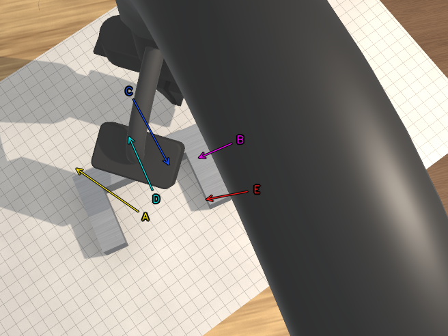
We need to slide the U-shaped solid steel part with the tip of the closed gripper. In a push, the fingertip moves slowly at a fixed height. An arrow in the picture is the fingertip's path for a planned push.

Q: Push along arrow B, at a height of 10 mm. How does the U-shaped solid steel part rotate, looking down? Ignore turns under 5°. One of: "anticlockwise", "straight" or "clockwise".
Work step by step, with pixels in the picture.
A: The push goes from (231, 143) to (199, 157).
In the picture, it goes mostly left.
The center of mass is at (148, 179).
The push's line passes through the center of mass.
Pushing left, through the center of mass, slides it with almost no turn.
Answer: straight
